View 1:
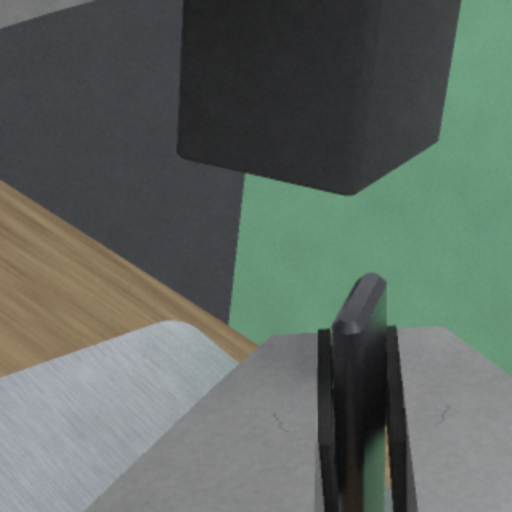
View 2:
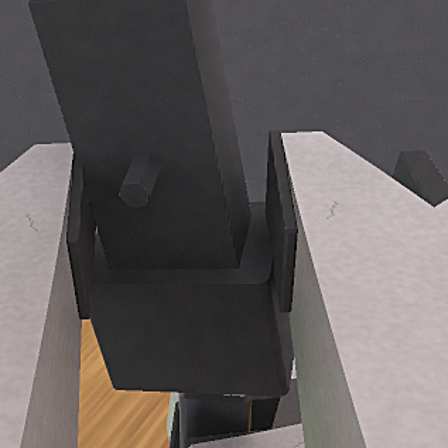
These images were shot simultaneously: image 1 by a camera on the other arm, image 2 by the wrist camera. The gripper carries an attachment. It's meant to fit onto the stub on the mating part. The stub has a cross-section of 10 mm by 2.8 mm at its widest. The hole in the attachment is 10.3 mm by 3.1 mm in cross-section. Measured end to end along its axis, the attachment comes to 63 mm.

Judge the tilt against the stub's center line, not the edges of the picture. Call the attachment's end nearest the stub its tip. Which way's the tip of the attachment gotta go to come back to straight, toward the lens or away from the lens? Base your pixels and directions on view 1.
Away
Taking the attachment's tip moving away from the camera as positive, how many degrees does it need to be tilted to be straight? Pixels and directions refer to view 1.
8.6°
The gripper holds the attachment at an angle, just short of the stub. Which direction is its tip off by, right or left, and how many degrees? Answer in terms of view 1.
Left, 7.8 degrees
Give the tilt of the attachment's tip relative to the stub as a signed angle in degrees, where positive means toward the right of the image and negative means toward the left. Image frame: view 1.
-7.8°
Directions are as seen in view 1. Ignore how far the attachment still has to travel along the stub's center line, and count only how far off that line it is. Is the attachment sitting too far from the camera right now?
Yes
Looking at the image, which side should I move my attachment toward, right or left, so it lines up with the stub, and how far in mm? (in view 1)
Right, 3.3 mm
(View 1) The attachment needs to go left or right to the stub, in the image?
Right
